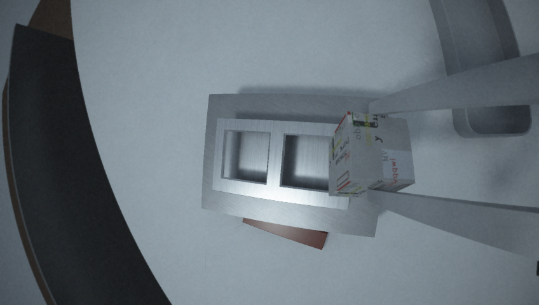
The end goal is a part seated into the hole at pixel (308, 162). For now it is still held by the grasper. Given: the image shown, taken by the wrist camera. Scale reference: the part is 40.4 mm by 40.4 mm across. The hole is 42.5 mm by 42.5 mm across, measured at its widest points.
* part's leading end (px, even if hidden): (355, 170)
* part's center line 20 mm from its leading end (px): (365, 161)
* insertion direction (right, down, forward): [0.33, -0.01, 0.94]
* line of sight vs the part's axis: 27°
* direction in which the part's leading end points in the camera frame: [-0.03, 0.35, 0.94]
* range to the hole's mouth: 20.3 cm

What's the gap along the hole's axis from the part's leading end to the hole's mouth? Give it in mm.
Can't tell exactly from nearly end-on: probably 0 to 21 mm. A side view would help.
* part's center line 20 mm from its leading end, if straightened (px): (355, 172)
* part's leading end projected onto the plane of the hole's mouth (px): (355, 168)
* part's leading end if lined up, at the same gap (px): (304, 163)

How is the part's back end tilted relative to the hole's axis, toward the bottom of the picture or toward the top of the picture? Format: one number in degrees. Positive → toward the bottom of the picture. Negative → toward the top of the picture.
-21

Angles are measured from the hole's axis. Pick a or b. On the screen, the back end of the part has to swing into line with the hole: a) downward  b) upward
a

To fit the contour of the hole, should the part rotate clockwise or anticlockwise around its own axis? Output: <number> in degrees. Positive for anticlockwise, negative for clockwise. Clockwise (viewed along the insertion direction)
-4

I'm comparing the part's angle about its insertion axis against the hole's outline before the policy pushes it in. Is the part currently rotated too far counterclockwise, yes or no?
Yes.

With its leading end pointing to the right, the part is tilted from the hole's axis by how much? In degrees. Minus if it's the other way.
-20

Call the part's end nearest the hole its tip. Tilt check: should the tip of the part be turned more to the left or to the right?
right

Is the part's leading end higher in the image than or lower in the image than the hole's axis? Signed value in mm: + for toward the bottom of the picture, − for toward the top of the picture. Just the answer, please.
4.2

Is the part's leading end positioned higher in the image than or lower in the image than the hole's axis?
lower
